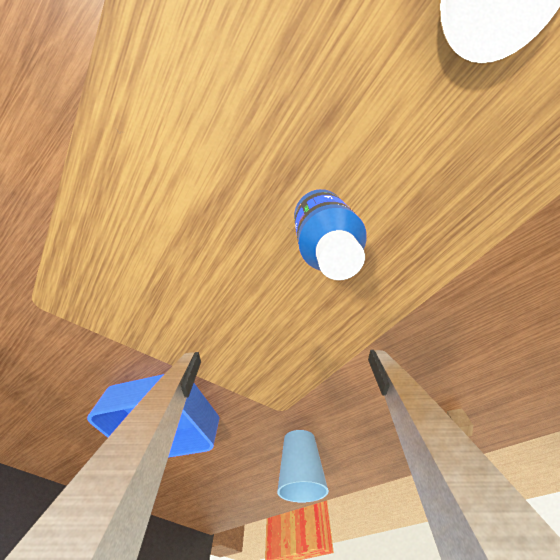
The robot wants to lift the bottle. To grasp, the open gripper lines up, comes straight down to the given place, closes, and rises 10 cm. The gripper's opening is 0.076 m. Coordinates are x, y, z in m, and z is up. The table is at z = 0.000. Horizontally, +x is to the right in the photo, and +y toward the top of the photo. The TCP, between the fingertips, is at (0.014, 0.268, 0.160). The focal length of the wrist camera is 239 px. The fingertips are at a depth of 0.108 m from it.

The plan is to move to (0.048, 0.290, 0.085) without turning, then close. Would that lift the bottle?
Yes

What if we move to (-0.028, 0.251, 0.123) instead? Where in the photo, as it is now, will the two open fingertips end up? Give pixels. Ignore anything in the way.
(156, 329) and (277, 327)

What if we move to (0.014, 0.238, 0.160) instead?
(210, 397) and (357, 395)

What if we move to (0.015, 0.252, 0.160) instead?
(208, 380) and (364, 378)

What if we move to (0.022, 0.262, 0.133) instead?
(231, 327) and (366, 325)

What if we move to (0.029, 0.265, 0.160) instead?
(235, 362) and (401, 360)

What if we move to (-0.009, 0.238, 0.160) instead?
(166, 397) and (313, 395)

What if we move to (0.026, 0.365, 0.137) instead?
(208, 97) and (438, 91)

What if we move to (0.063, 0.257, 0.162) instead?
(308, 377) and (471, 375)
